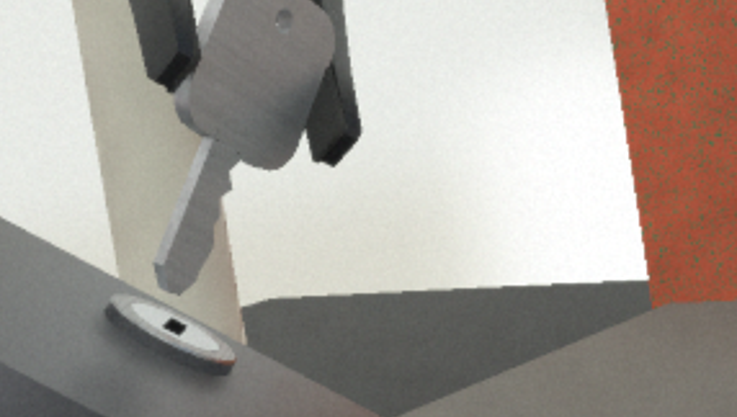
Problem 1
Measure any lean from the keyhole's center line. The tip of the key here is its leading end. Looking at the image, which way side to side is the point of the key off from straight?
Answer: Right
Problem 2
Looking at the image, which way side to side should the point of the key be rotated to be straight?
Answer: Left
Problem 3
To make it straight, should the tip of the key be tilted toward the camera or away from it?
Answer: The tip should be tilted 16° away from the camera.
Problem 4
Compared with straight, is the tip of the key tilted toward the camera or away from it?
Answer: The tip is tilted 16° toward the camera.
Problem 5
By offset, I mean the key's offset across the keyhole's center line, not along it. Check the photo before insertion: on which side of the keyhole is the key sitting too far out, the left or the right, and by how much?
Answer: The left, 3 mm
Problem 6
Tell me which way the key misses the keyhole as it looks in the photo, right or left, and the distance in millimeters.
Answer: Left, 3 millimeters
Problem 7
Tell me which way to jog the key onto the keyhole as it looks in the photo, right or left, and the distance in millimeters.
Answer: Right, 3 millimeters
